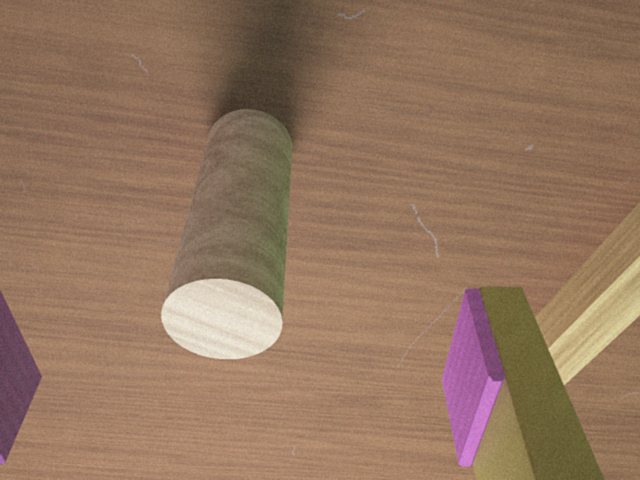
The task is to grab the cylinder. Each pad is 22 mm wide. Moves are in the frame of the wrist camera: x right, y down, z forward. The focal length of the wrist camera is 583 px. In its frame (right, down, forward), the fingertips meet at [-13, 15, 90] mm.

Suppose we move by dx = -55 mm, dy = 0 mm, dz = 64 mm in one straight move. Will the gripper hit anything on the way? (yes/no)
yes

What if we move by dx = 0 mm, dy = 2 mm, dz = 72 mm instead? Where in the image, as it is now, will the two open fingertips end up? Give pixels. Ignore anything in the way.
[156, 299] and [393, 301]
